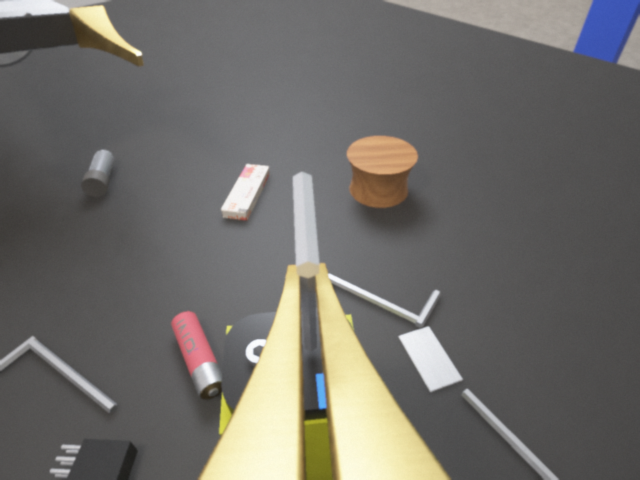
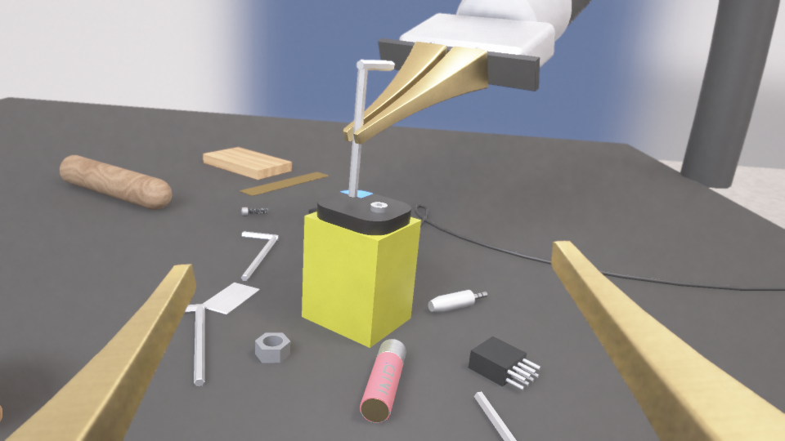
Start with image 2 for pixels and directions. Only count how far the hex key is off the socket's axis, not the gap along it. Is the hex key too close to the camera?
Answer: No.
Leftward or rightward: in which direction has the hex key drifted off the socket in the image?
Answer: Leftward
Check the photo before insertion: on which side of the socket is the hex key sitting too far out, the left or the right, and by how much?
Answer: The left, 15.1 mm
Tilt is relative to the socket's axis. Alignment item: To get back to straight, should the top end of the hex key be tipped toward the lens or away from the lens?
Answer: The top end should be tipped 2.1° toward the lens.
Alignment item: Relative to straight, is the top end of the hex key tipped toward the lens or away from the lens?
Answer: The top end is tipped 2.1° away from the lens.
